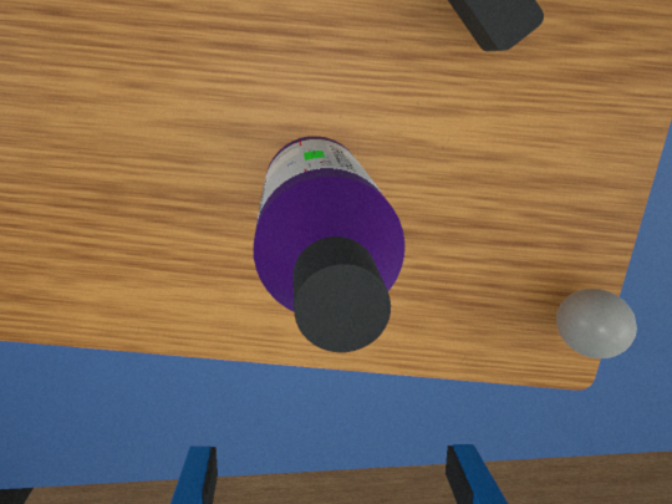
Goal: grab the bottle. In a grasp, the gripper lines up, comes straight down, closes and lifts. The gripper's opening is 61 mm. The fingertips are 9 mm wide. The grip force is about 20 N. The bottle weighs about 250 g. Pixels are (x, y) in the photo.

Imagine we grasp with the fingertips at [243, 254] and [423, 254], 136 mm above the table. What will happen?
It's held firmly, and lifts cleanly.
